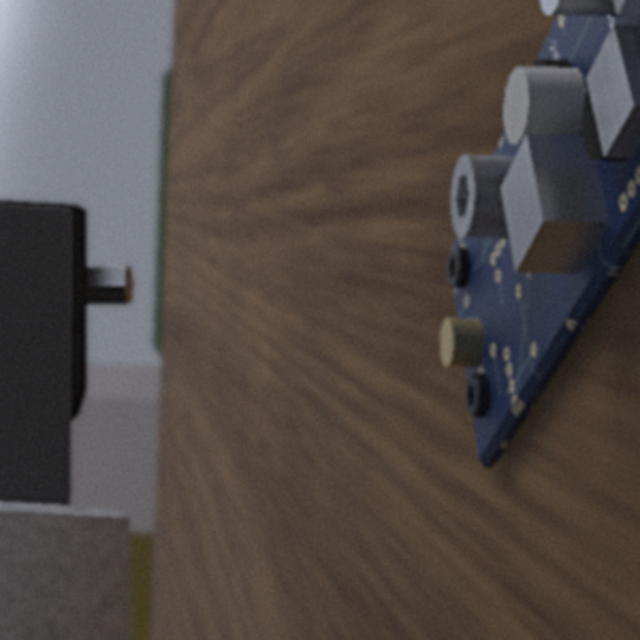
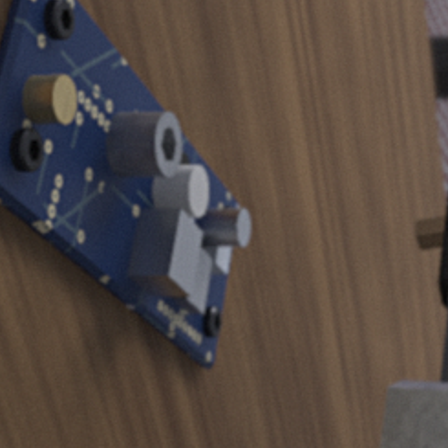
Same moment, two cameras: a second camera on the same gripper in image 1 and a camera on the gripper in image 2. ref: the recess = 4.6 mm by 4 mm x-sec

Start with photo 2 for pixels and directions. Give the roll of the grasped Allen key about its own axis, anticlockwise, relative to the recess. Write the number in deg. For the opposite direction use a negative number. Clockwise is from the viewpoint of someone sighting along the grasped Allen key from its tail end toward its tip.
-4
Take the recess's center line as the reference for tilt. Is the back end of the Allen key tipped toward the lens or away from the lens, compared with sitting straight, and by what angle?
Toward the lens, 10°
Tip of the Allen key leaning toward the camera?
No
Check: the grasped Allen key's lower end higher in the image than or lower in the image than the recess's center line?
Lower
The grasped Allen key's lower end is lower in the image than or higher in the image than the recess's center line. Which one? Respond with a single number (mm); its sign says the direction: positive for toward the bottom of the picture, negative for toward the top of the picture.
10.8
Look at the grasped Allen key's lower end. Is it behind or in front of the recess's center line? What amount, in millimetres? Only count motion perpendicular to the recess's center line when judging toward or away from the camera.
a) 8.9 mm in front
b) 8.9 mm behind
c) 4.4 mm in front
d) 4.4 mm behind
c
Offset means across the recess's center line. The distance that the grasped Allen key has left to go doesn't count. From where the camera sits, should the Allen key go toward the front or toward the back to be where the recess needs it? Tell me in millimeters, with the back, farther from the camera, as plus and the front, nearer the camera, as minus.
+4.4 mm
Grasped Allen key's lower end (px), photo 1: (130, 284)
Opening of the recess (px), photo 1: (462, 196)
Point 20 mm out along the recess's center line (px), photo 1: (250, 189)
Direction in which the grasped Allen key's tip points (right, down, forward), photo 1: [0.96, -0.03, -0.29]
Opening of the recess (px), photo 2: (169, 144)
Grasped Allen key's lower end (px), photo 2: (420, 235)
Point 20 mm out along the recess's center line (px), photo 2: (332, 143)
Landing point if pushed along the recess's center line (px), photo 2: (153, 235)
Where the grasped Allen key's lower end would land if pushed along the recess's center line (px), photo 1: (480, 297)
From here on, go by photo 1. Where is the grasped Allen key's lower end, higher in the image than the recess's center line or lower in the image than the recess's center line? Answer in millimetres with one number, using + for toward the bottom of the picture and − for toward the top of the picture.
9.3
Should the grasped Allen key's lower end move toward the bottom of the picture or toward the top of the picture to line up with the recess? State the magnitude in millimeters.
Up, 9.3 mm
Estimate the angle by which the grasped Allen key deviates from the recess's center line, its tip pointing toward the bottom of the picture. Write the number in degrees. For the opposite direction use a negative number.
-4
